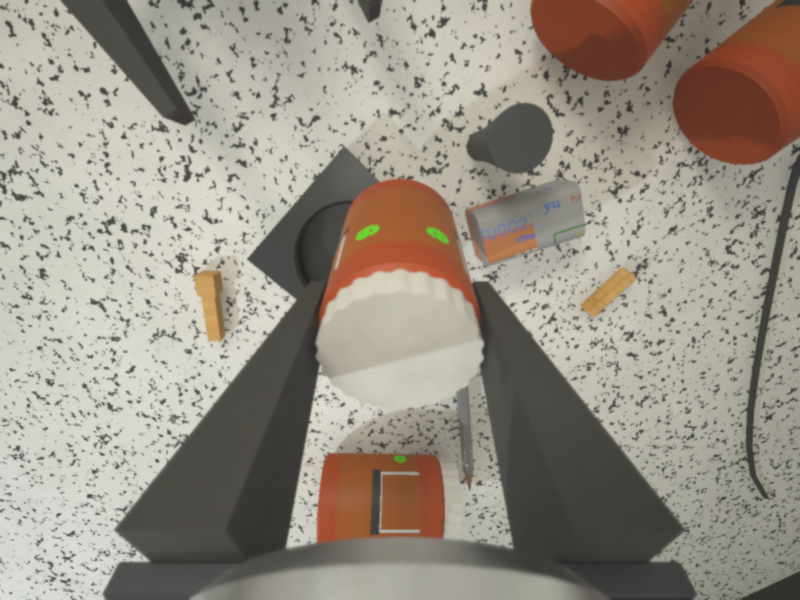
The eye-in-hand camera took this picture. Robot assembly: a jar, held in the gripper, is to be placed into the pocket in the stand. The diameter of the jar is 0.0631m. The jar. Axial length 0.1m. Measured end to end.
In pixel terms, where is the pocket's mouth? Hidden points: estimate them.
x=353, y=260
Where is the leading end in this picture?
x=399, y=231
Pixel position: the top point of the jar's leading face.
x=399, y=181
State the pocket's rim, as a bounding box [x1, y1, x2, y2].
[297, 204, 408, 311]
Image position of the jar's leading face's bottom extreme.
x=399, y=274
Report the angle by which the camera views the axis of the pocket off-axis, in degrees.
15
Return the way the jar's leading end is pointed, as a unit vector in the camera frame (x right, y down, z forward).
[0.00, -0.61, 0.80]
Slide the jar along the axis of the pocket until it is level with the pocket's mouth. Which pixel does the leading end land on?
x=399, y=228
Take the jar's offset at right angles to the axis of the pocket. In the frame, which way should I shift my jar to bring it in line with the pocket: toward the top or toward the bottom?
bottom
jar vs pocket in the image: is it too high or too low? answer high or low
high
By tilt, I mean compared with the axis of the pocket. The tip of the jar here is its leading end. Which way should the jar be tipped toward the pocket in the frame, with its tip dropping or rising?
dropping
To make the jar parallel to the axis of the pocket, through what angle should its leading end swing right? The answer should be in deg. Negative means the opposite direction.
-3
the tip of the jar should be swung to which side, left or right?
left
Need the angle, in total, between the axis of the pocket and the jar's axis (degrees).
17
